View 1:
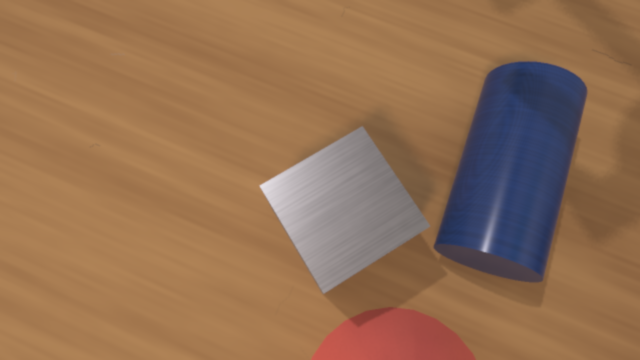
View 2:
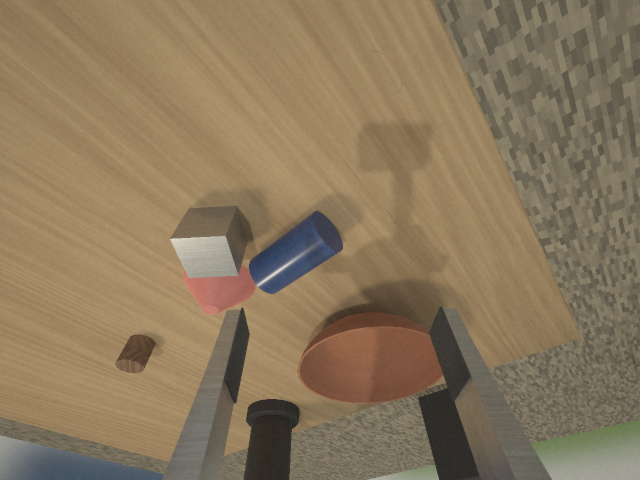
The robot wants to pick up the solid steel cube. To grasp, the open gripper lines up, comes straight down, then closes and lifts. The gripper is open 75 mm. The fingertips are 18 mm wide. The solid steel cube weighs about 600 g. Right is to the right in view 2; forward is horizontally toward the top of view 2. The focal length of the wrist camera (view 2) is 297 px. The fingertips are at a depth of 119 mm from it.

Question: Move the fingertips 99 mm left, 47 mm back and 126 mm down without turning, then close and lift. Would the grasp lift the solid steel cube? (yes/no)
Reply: yes
